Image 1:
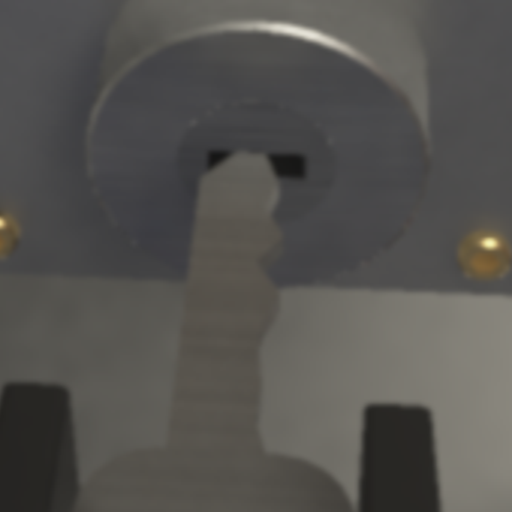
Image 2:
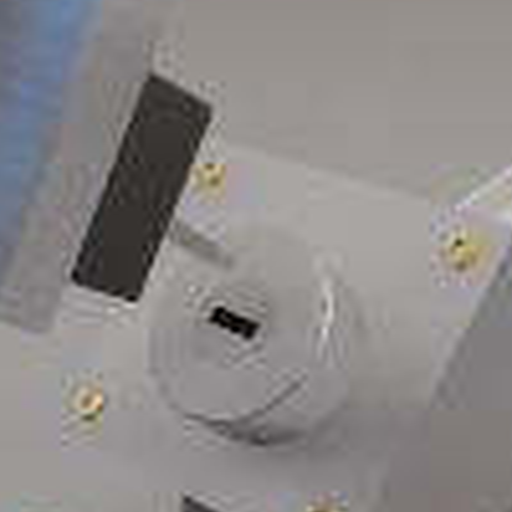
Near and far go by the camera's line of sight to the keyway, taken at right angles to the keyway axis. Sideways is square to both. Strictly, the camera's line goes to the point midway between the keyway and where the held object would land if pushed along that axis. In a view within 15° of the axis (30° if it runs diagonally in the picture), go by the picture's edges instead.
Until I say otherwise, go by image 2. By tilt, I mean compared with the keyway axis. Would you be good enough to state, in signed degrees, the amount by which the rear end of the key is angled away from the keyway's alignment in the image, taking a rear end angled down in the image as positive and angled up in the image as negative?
+2°
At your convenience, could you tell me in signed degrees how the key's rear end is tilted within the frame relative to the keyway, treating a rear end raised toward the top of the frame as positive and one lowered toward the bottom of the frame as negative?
-2°
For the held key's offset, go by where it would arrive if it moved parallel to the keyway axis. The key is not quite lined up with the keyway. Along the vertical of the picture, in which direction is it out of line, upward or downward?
Upward
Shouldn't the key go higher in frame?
No
